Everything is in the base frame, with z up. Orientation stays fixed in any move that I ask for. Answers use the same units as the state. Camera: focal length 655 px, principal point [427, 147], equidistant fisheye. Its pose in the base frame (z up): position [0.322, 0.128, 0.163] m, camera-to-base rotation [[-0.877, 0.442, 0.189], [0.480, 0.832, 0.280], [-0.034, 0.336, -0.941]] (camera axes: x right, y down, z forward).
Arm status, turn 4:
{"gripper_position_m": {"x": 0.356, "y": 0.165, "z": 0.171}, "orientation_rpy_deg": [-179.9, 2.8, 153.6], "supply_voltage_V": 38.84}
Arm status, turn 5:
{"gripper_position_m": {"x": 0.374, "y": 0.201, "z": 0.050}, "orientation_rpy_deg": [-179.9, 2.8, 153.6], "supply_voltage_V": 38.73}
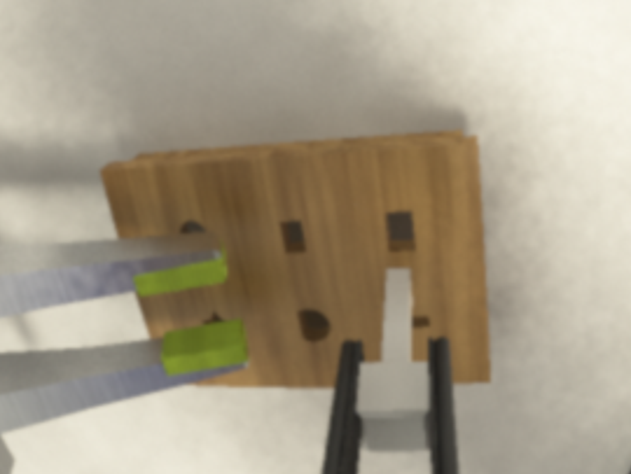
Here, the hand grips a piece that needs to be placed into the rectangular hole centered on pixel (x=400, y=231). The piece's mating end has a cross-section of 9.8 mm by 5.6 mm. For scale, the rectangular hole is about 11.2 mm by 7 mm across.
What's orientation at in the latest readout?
[-179.9, 2.8, 153.6]
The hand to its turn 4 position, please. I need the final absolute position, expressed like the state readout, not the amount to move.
{"x": 0.356, "y": 0.165, "z": 0.171}
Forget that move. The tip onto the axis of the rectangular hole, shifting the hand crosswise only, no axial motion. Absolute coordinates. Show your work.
Now at {"x": 0.374, "y": 0.201, "z": 0.050}
Move by {"x": -0.005, "y": -0.010, "z": 0.000}
x: 0.374 - 0.005 = 0.369
y: 0.201 - 0.010 = 0.191
z: 0.050 + 0.000 = 0.050
So: {"x": 0.369, "y": 0.191, "z": 0.050}
